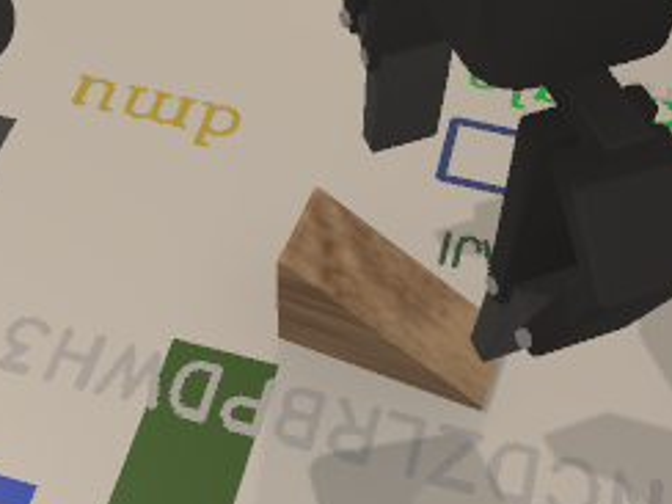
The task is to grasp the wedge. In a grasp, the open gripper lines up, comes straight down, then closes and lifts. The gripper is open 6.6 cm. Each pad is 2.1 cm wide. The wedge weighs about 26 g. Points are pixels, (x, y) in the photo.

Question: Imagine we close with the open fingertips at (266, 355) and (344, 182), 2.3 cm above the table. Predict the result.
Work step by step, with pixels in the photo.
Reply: Way in: clear.
The fingers overlap it by 2.0 cm from their tips.
Width at the pads: 2.8 cm
Once gripped, the pads press on it head-on.
Weight: about 26 g
Center of mass: (366, 302), 1.9 cm horizontally from the middle of where it's gripped
The pads can hold that.
Answer: It's held firmly, and lifts cleanly.
